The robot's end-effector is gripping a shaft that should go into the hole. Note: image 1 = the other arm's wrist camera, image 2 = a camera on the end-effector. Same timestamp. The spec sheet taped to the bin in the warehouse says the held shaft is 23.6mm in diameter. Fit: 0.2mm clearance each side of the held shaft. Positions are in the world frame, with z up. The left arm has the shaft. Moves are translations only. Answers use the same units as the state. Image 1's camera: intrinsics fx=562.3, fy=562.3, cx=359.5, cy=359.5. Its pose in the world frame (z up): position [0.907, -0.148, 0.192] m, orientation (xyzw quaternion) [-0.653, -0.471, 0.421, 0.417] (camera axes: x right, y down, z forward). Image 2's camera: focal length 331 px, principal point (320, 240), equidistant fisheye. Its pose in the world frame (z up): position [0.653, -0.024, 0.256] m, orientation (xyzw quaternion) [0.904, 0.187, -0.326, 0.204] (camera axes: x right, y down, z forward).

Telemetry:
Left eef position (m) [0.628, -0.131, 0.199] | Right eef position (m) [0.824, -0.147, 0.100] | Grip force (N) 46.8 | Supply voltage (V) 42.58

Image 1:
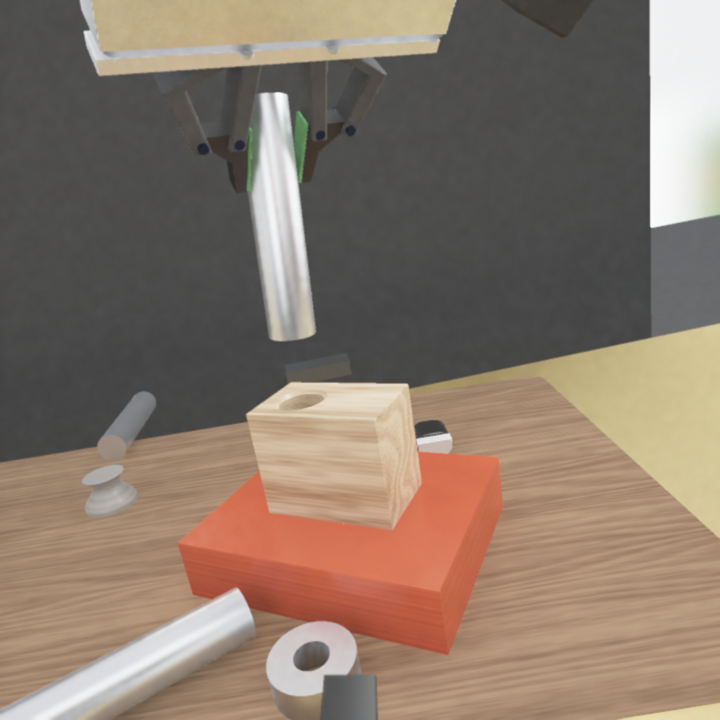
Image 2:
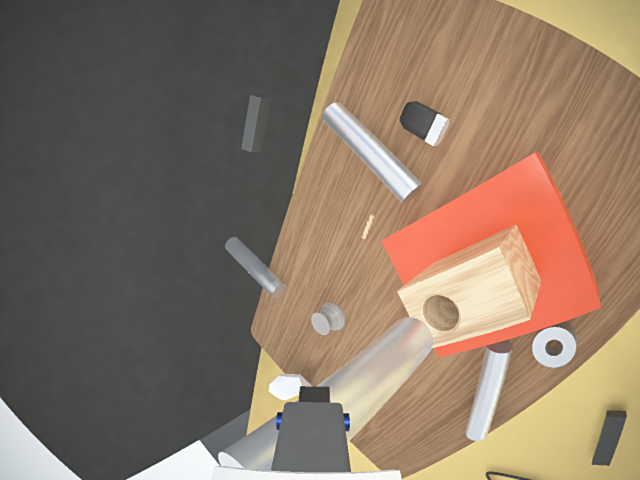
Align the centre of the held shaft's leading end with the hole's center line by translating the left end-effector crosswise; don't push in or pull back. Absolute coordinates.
[0.630, -0.133, 0.199]
